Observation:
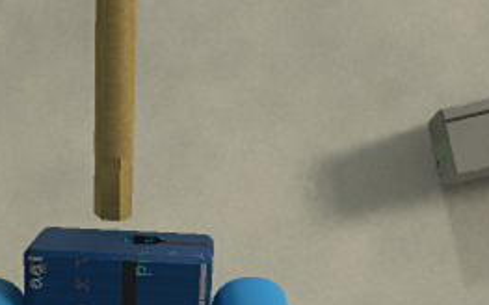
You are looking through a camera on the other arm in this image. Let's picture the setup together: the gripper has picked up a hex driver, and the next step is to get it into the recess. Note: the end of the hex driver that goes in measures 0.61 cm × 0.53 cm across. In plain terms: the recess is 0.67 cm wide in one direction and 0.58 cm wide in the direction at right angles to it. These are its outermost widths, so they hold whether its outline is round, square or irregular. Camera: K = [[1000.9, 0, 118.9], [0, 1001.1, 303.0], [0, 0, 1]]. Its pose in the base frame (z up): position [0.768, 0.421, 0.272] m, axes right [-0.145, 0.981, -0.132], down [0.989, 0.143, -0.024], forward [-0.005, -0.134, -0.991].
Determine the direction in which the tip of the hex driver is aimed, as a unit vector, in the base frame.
[0.92, 0.07, -0.38]
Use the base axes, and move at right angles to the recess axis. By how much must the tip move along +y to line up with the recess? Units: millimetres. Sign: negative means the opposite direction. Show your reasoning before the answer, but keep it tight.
Move right ≈ 4.8 mm, along [-0.12, 0.99, -0.13]
Move to the far side ≈ -11.1 mm, along [-0.29, -0.16, -0.94]
y: 4.8 × 0.99 + -11.1 × -0.16 = 6.5 mm
Final answer: +6.5
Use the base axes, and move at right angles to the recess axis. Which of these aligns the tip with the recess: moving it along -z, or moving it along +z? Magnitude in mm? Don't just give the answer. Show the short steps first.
Move right ≈ 4.8 mm, along [-0.12, 0.99, -0.13]
Move to the far side ≈ -11.1 mm, along [-0.29, -0.16, -0.94]
z: 4.8 × -0.13 + -11.1 × -0.94 = 9.8 mm
Final answer: 9.8 mm +z
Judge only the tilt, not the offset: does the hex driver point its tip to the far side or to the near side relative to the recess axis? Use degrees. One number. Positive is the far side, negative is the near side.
+4
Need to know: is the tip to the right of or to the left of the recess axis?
Left
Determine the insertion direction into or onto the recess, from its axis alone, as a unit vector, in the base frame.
[0.95, 0.07, -0.30]
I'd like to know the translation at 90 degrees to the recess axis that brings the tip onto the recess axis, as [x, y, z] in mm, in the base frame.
[2.6, 6.4, 9.8]
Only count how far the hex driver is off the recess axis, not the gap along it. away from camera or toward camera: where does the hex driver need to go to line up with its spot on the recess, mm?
toward camera, 11.1 mm
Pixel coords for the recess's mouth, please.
(143, 239)
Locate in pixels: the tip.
(112, 217)
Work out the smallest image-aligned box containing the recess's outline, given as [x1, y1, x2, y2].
[121, 235, 164, 244]
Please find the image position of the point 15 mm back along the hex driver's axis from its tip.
(114, 122)
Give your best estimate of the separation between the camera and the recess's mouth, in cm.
14.9 cm
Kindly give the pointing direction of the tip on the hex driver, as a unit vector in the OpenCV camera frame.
[-0.02, 0.93, 0.36]
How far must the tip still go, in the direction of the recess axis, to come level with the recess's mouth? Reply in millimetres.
1.1 mm
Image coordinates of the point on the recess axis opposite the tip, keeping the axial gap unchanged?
(143, 232)
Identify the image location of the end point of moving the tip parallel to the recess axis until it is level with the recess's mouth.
(112, 223)
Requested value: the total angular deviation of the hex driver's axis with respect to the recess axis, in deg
4
